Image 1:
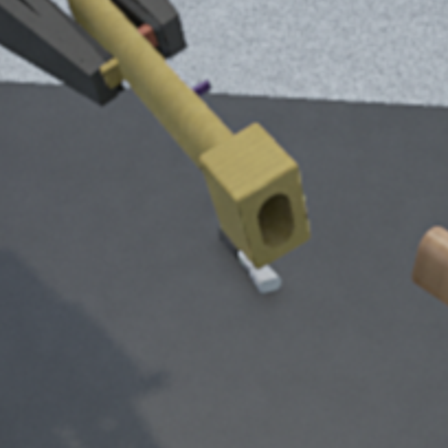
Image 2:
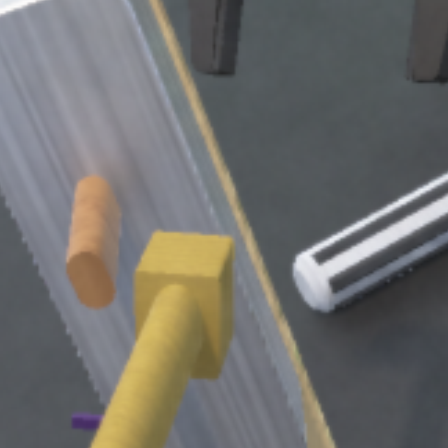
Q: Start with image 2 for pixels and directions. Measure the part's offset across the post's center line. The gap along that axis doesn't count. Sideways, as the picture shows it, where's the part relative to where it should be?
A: Too far right
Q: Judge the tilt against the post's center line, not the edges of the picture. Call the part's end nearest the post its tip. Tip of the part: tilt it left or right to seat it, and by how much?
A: Left by 10°
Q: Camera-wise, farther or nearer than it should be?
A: Nearer
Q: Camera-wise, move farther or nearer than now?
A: Farther
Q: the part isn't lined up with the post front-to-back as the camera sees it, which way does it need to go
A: back, away from the camera
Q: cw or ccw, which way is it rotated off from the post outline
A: cw
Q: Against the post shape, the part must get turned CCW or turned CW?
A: CCW
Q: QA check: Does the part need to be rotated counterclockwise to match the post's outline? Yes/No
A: Yes
